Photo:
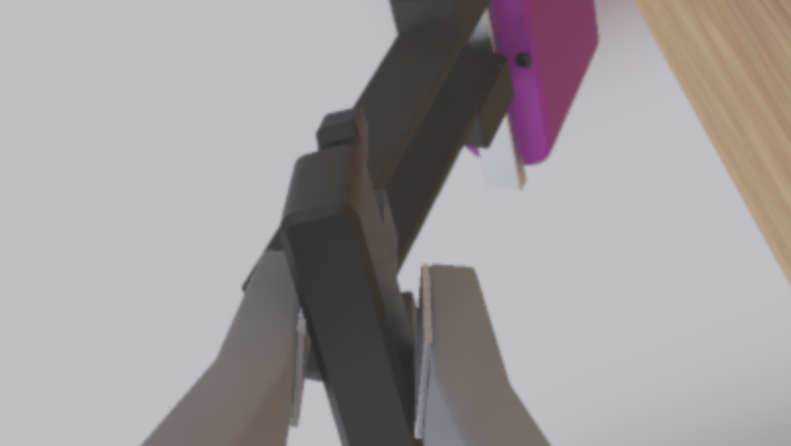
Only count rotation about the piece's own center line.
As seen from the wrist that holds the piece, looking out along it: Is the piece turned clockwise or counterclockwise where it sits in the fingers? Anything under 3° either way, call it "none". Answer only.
counterclockwise
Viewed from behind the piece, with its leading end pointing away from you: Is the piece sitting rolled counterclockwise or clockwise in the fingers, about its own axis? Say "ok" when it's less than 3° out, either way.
counterclockwise
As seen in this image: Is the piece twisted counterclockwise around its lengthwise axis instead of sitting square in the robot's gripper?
yes
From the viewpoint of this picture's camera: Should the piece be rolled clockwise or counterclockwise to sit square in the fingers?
clockwise
